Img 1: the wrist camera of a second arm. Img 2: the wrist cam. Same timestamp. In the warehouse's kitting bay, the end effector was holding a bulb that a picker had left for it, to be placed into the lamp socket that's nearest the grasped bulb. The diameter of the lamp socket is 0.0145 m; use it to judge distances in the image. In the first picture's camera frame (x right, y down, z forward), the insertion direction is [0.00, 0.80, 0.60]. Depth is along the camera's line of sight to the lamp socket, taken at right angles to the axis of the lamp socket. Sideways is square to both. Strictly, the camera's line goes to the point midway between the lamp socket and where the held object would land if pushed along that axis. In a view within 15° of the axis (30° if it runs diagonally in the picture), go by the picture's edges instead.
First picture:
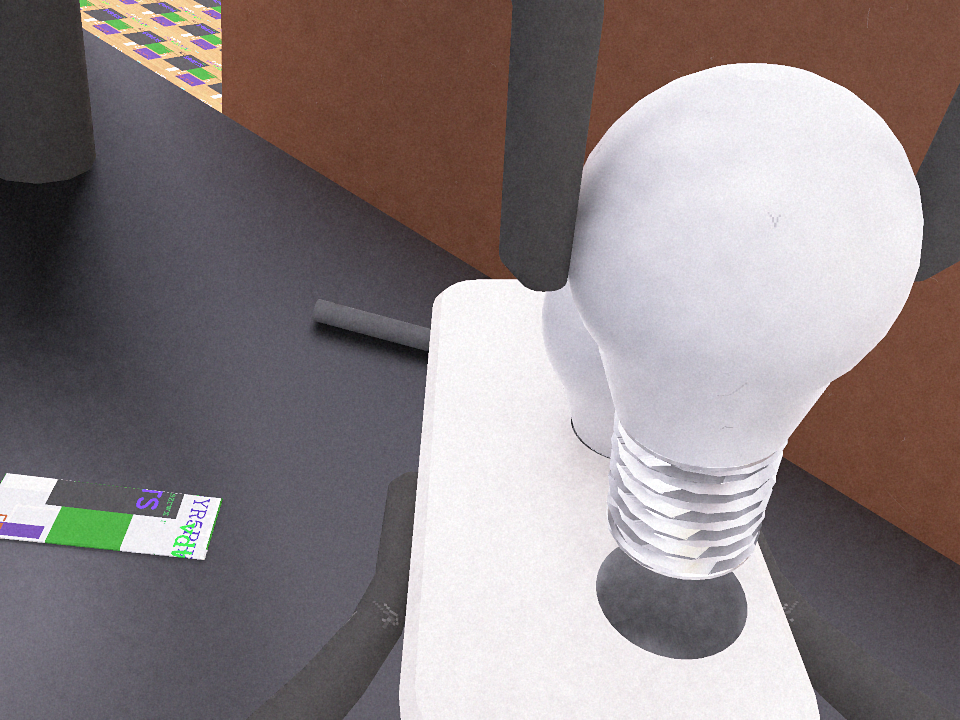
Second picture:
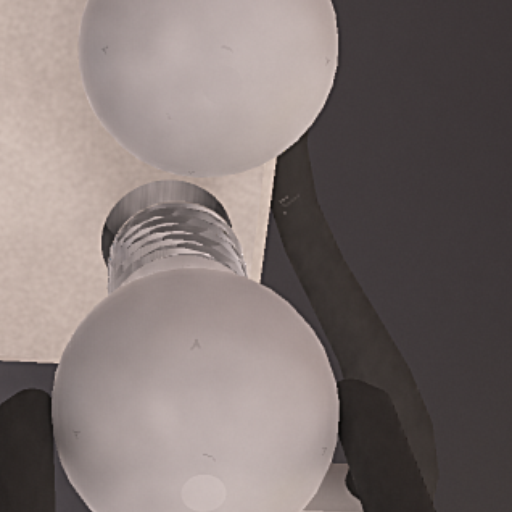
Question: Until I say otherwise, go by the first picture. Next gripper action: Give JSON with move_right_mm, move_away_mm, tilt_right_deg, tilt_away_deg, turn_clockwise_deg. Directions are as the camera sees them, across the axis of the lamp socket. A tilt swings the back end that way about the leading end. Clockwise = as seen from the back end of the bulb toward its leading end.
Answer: {"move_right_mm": 0.6, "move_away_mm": -1.4, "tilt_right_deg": 2, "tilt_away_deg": 1, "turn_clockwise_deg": 0}
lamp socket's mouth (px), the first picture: (670, 593)
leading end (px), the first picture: (680, 523)
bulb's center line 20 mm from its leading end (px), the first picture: (712, 346)
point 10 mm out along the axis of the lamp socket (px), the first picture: (687, 522)
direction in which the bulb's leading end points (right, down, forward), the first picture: [0.04, 0.79, 0.61]
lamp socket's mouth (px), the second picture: (167, 241)
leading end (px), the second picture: (174, 260)
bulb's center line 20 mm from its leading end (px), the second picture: (186, 355)
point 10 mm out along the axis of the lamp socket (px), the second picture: (175, 280)
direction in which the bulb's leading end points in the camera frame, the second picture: [0.04, -0.41, 0.91]
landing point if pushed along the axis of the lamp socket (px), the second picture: (168, 228)
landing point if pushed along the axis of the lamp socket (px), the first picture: (667, 580)
